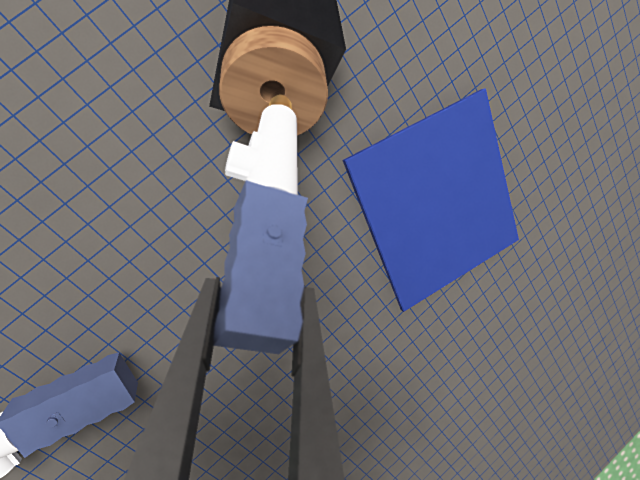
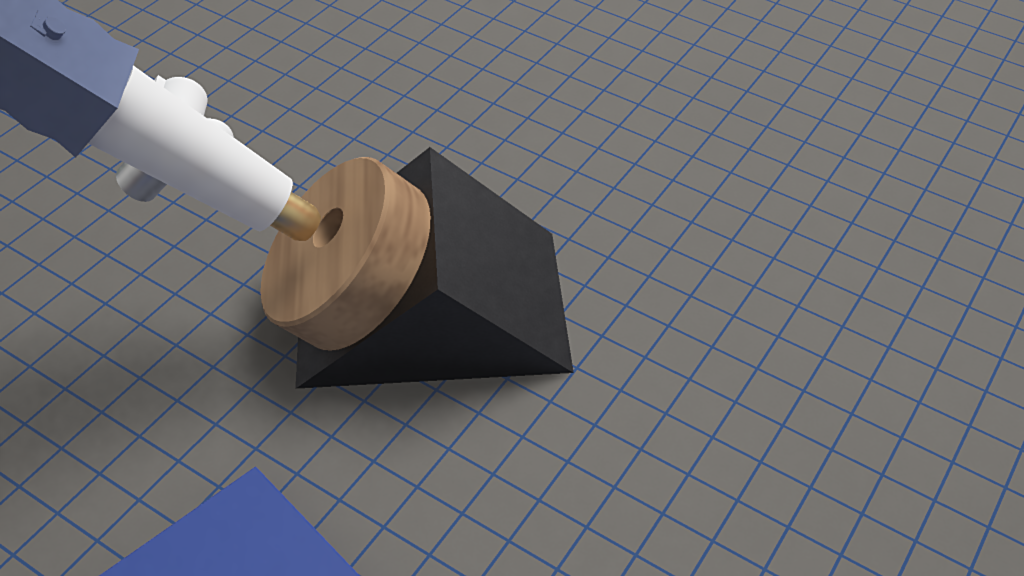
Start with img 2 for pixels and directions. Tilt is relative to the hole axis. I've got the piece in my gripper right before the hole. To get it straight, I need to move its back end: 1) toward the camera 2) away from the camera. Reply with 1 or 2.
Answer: 1

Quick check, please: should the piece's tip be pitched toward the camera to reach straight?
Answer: No

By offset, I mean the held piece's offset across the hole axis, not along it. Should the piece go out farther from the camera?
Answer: Yes

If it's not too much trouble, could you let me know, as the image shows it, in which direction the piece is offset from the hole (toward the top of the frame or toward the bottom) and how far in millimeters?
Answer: Toward the bottom of the frame, 1.9 mm
